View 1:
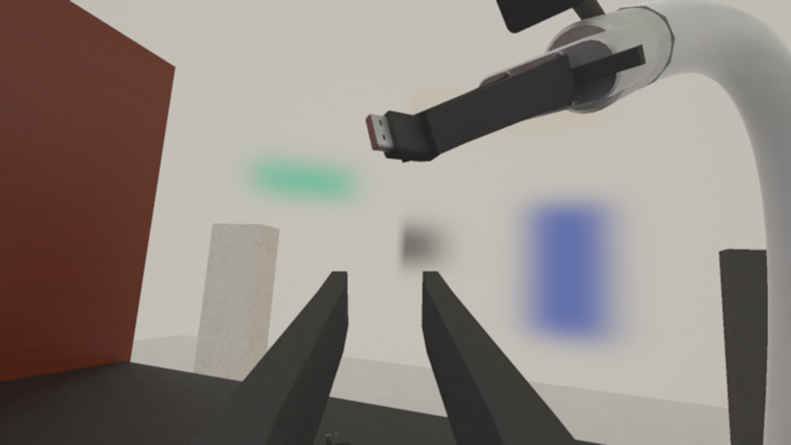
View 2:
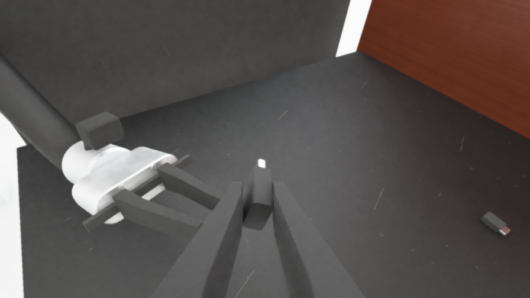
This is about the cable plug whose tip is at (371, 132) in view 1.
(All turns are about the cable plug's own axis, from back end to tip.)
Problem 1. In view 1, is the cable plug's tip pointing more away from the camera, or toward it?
toward
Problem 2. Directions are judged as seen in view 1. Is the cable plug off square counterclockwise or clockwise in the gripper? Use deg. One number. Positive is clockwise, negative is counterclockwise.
-19
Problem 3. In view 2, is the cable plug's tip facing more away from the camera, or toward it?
away
